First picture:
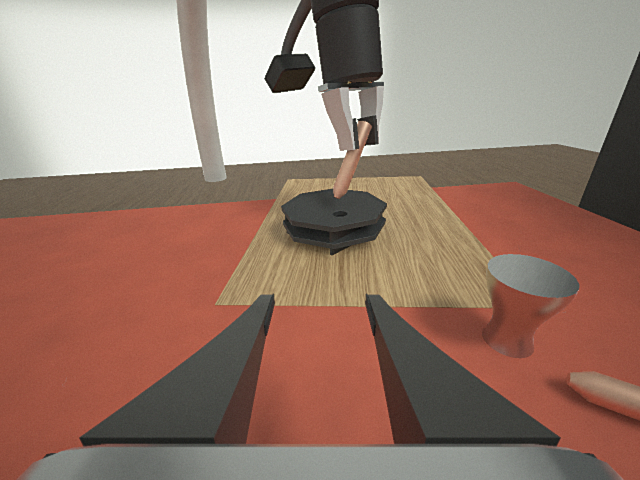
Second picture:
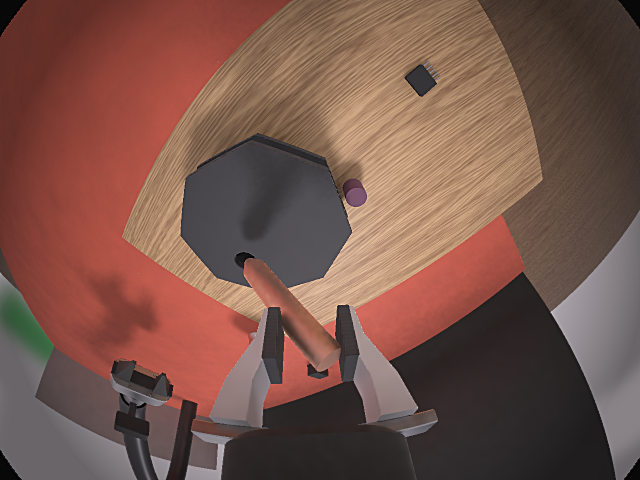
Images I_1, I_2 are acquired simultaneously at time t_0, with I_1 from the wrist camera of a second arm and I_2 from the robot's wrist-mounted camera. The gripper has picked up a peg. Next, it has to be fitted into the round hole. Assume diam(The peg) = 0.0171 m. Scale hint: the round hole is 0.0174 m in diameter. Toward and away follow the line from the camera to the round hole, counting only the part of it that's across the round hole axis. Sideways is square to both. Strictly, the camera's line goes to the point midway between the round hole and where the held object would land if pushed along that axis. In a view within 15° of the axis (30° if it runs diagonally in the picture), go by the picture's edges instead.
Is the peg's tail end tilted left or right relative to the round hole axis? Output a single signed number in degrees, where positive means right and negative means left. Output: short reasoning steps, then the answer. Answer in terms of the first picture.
Tip at [336, 198]
50 mm back along its center line: [352, 157]
If it were straight, that would be at [336, 154]
The difference has a component of 16.5 px right
At about 0.89 px/mm, that's 16.5 / 0.89 = 18.5 mm
Its tail end leans asin(18.5 / 50) = 22° that way, so its tip points left
Final answer: 22

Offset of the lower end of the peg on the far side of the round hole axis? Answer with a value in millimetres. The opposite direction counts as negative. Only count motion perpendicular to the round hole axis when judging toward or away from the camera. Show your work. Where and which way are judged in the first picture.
The first picture: tip at [336, 198], round hole at [339, 213]
The second picture: tip at [248, 262], round hole at [245, 261]
Let g be the gap along the axis, d the offset away from the first picture's camera, and s the offset to the right in the first picture
s ≈ -3.3 mm
In the first picture it looks 17.9 mm out along the axis: 0.92 g + 0.38 d = 17.9
In the second picture it looks 0.0 mm out along the axis: 0.7 g - 0.65 d + 0.29 s = 0.0
Solving: g = 13.9 mm, d = 13.5 mm
Final answer: 13.5

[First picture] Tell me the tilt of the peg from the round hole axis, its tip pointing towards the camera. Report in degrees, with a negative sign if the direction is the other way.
28

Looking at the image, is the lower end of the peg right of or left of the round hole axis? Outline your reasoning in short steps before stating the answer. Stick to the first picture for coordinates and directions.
Tip at [336, 198], round hole at [339, 213]
Gap along the axis ≈ 13.8 mm
Pushed straight in, it lands at [337, 209]
Its miss has a component of 2.8 px left
Scale that way ≈ 0.86 px/mm
Offset = 2.8 / 0.86 = 3.3 mm
Final answer: left
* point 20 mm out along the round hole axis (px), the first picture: [339, 196]
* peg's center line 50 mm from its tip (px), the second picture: [285, 308]
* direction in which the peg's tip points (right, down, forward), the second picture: [-0.62, -0.47, 0.63]
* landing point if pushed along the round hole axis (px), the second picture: [252, 249]

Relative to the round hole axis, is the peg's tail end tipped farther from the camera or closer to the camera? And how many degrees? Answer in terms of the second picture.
closer, 16°

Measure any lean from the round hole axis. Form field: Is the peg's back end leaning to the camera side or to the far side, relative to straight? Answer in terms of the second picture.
The back end leans 16° to the camera side.
